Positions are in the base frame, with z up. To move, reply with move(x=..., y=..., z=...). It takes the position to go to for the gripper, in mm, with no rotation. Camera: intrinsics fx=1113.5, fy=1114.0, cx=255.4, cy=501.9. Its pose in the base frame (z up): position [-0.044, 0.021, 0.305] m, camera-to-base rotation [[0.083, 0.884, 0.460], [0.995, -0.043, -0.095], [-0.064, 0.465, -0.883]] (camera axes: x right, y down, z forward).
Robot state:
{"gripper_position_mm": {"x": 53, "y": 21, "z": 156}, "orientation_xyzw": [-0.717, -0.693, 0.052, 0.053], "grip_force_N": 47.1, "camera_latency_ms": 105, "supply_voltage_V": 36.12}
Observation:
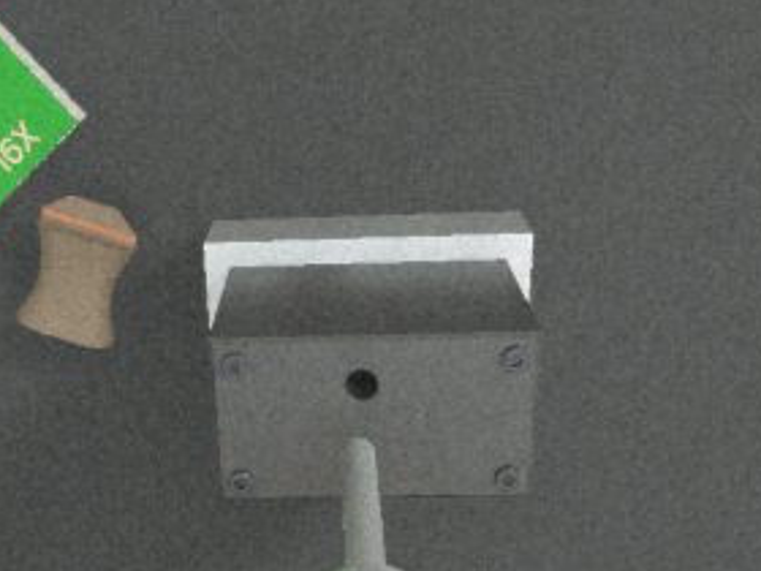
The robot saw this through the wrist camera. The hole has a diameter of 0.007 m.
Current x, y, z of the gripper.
{"x": 53, "y": 21, "z": 156}
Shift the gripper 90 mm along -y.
move(x=53, y=-69, z=156)
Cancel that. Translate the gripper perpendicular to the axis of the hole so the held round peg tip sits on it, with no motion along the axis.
move(x=48, y=22, z=156)
